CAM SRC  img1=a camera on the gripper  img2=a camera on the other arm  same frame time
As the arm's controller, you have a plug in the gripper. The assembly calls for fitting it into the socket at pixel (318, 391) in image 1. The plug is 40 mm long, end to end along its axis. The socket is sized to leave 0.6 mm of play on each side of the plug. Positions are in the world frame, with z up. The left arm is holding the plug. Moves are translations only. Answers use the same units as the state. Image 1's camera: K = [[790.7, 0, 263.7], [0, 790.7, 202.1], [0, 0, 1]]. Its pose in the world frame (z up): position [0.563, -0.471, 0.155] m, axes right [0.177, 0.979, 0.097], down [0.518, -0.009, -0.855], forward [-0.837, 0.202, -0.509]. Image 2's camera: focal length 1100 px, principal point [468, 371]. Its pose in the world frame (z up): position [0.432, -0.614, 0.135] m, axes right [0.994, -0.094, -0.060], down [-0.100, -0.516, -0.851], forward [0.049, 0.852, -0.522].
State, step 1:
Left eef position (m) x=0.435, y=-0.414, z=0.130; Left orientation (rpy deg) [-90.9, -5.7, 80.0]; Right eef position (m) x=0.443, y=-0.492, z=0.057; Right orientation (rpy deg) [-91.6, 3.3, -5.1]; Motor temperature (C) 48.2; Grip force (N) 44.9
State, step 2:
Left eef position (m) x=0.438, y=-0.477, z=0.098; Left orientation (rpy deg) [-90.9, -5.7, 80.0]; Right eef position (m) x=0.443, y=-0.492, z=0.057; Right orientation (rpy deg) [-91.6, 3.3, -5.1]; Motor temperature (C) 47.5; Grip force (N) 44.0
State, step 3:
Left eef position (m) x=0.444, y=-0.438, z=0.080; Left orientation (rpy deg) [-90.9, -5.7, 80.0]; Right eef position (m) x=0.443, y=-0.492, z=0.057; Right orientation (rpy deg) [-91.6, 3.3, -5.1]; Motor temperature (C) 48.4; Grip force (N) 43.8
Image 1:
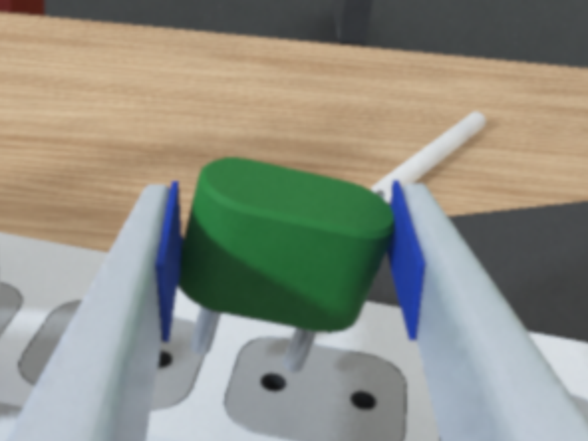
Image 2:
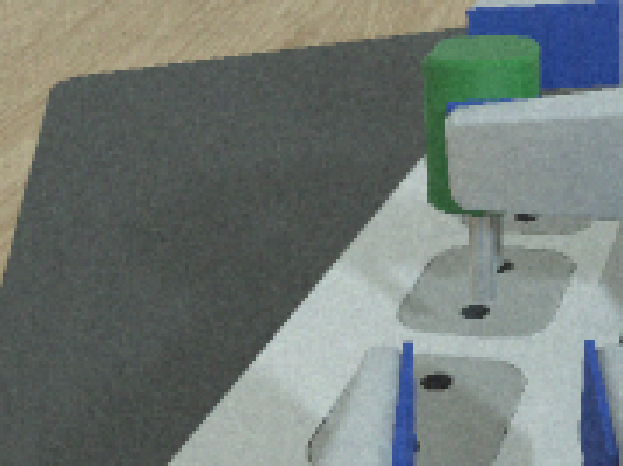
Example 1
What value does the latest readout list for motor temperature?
48.4 C
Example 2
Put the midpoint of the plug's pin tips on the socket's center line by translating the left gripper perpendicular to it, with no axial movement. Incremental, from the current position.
x=0.001, y=0.016, z=0.000
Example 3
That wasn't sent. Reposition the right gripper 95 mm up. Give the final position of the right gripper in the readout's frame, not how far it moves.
x=0.443, y=-0.492, z=0.152
